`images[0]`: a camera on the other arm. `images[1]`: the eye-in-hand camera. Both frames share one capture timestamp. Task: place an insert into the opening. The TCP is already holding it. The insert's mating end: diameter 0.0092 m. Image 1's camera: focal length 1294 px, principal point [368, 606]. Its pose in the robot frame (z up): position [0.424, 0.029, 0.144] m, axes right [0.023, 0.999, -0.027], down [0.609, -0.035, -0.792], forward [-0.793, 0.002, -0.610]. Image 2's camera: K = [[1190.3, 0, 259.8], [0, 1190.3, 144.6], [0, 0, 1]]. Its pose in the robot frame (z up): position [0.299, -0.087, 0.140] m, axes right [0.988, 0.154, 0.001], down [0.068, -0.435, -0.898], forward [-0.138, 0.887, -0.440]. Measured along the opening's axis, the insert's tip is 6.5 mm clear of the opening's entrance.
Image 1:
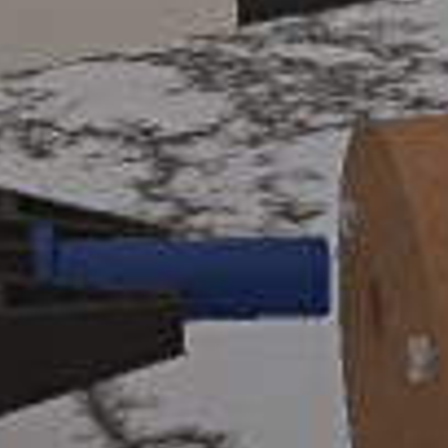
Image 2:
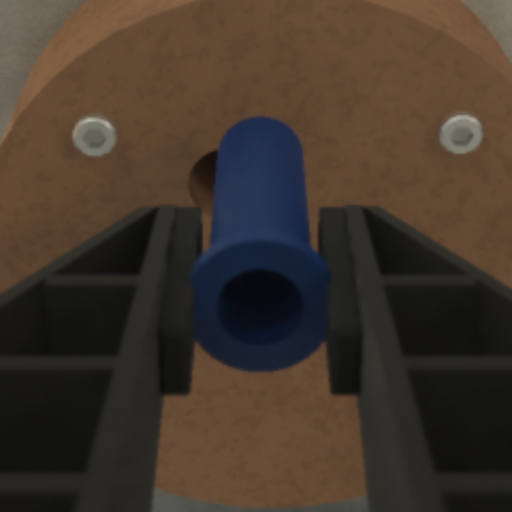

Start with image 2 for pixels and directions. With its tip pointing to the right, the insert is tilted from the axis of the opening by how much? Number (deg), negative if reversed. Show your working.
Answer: Tip at [260, 156]
30 mm back along its center line: [260, 294]
If it were straight, that would be at [266, 316]
The difference has a component of 5.7 px to the left
At about 11.93 px/mm, that's 5.7 / 11.93 = 0.5 mm
Its back end leans asin(0.5 / 30) = 1° that way, so its tip points to the right
Final answer: 1
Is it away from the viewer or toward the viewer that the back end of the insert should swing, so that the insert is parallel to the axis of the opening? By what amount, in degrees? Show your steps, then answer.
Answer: If it were straight, the insert would be seen about 27° from end-on
It's seen about 23° from end-on
Its back end leans 27 - 23 = 4° toward the viewer, so its tip points away from the viewer
Final answer: 4 deg away
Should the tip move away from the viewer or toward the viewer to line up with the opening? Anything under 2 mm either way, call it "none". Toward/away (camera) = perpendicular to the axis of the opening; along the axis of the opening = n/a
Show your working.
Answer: Image 2: tip at [260, 156], opening at [229, 184]
Image 1: tip at [326, 276], opening at [377, 313]
Let g be the gap along the axis, d the offset away from image 2's camera, and s the offset to the right in image 2
s ≈ 3.5 mm
In image 2 it looks -3.1 mm out along the axis: 0.47 g + 0.88 d - 0.02 s = -3.1
In image 1 it looks 5.4 mm out along the axis: 0.99 g + 0.07 d - 0.15 s = 5.4
Solving: g = 6.5 mm, d = -6.9 mm
Final answer: Away
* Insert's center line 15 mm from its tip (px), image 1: [195, 280]
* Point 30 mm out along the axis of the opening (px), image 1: [129, 340]
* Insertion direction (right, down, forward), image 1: [0.98, -0.14, 0.14]
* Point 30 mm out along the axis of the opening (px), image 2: [226, 338]
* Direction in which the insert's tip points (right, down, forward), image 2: [0.00, -0.37, 0.93]
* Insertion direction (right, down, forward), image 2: [-0.02, -0.44, 0.90]
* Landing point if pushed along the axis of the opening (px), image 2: [259, 130]
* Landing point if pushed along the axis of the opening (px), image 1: [381, 270]
